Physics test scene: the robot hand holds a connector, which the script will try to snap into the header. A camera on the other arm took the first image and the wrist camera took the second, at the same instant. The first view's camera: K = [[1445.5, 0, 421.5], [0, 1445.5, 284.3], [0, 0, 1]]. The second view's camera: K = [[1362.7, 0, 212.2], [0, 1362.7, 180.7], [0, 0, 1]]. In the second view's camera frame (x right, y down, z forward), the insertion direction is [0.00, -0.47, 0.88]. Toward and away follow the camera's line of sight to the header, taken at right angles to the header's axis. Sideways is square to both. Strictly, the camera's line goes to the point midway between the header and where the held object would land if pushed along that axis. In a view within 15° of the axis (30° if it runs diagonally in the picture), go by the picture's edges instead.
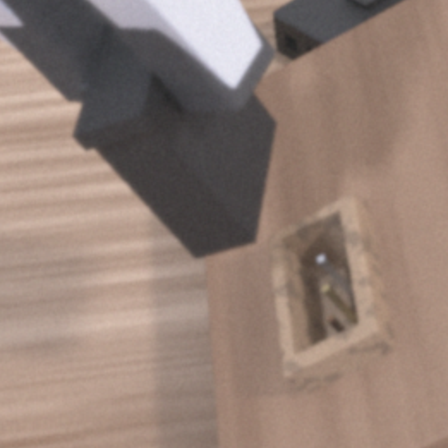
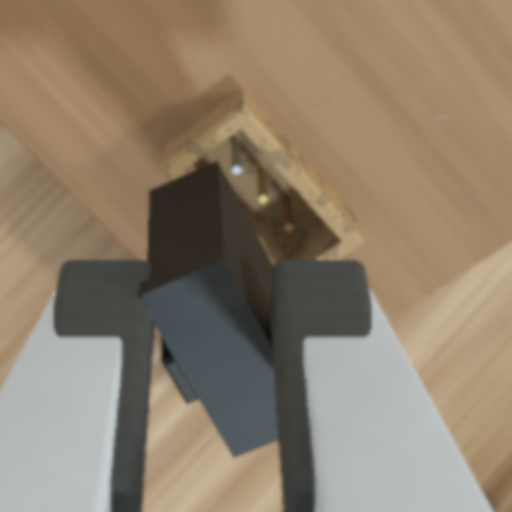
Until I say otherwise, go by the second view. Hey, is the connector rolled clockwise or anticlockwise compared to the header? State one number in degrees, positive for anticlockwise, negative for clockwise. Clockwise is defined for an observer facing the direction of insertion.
-14
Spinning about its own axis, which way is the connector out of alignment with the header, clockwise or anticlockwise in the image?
It's out clockwise.
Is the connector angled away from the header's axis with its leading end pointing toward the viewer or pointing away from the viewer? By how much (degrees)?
2° away
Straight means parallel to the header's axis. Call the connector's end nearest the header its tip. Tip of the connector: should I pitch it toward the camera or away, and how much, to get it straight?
Toward, 2°
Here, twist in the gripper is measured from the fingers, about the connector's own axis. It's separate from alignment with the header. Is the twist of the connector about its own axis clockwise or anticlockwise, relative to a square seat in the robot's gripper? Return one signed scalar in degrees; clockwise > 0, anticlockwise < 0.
-25
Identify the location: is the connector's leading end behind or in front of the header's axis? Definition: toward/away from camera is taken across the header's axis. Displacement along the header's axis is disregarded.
in front
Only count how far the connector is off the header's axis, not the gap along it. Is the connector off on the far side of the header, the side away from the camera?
No
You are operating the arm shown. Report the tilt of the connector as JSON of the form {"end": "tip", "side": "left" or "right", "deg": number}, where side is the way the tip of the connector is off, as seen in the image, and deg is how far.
{"end": "tip", "side": "left", "deg": 2}
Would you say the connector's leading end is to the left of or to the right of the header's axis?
left
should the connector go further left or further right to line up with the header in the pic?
further right
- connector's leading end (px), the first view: [238, 191]
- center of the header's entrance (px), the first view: [317, 279]
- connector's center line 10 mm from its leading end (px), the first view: [182, 124]
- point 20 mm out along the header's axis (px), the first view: [203, 156]
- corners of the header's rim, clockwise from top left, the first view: [279, 239], [339, 208], [359, 323], [294, 355]
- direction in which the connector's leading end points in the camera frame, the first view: [0.43, 0.58, 0.69]
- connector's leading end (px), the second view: [220, 243]
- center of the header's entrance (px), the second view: [263, 206]
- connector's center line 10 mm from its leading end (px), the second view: [224, 301]
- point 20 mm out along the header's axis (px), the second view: [271, 321]
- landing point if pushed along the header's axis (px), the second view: [220, 185]
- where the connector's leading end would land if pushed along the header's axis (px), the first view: [298, 255]
